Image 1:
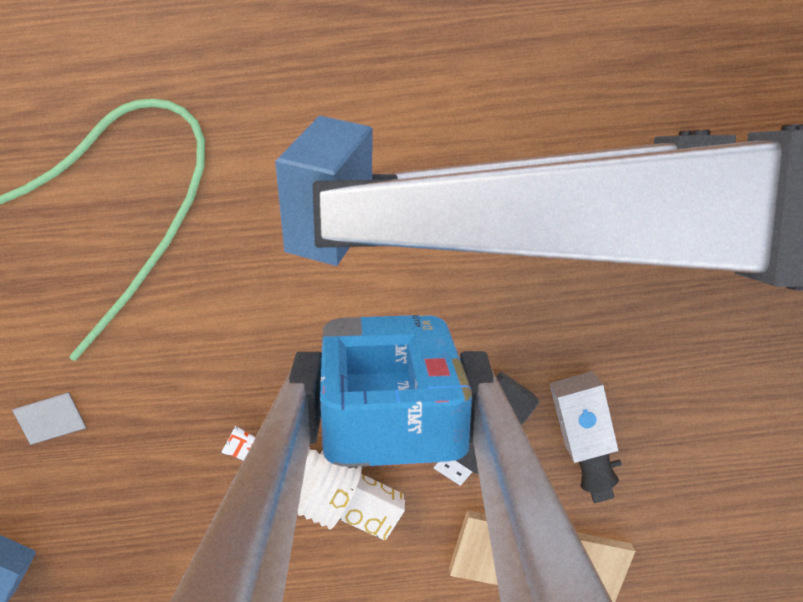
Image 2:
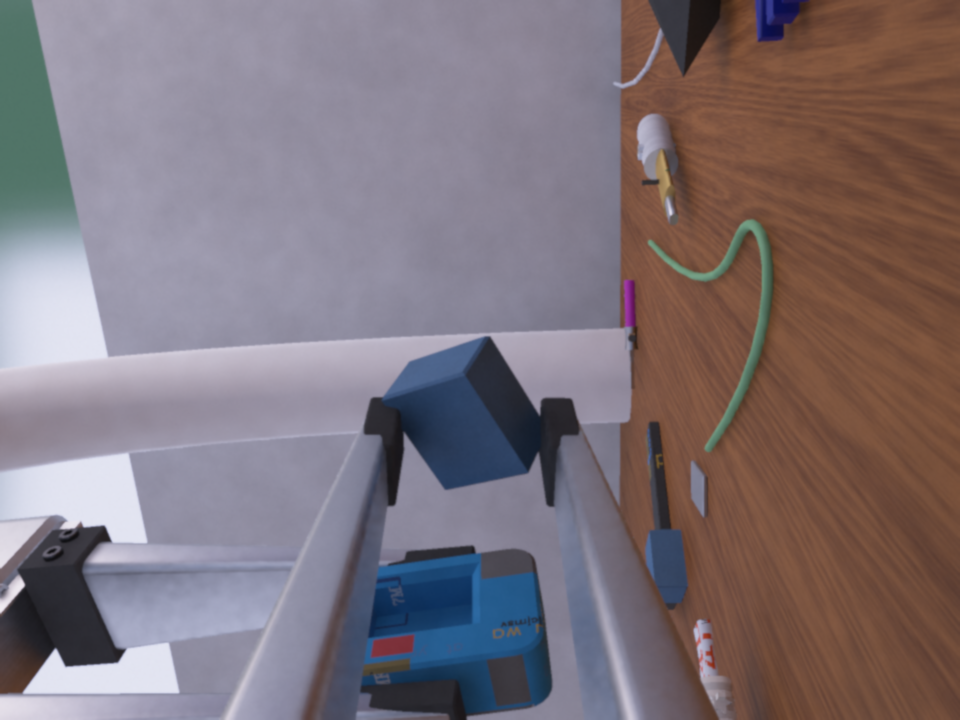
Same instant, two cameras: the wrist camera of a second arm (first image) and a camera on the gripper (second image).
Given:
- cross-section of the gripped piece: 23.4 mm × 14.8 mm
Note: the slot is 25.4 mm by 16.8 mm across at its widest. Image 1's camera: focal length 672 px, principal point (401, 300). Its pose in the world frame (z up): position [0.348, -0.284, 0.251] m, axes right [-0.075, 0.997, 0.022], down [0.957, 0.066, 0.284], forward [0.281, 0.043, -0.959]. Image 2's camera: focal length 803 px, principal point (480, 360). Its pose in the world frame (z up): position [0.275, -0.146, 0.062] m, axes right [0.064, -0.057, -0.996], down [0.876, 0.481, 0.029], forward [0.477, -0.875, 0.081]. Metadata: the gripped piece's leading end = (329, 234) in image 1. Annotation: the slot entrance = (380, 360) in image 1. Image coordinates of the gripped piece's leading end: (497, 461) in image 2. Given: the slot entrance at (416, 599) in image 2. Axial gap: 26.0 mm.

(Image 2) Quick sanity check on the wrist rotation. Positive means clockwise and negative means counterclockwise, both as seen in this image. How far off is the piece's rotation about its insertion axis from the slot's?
25°
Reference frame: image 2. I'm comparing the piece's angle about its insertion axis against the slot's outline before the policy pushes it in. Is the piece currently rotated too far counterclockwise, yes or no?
No.
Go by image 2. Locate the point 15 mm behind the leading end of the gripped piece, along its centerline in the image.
(464, 411)
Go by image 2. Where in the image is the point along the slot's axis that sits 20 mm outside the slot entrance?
(398, 529)
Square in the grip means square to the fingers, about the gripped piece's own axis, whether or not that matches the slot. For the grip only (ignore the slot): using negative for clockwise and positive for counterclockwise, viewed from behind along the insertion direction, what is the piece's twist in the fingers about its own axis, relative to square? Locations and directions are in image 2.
-25°
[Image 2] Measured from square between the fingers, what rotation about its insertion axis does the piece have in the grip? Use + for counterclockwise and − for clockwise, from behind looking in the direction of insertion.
-25°
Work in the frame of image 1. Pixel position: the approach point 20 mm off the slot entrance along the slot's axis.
(379, 286)
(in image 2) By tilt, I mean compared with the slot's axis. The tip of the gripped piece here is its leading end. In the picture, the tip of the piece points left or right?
right
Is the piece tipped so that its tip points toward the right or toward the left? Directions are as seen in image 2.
Its tip points toward the right.
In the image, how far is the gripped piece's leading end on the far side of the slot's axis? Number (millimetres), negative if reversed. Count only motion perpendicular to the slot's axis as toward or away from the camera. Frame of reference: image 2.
8.3
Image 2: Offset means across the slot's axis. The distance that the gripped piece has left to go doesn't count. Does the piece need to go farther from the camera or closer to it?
Closer to the camera, by 8.3 mm.
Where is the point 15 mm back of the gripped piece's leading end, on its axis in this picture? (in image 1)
(327, 187)
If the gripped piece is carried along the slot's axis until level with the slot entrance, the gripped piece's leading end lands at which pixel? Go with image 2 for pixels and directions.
(514, 553)
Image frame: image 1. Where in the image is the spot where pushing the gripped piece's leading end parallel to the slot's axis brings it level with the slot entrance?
(332, 323)
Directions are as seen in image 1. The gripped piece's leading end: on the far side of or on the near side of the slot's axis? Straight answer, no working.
far side
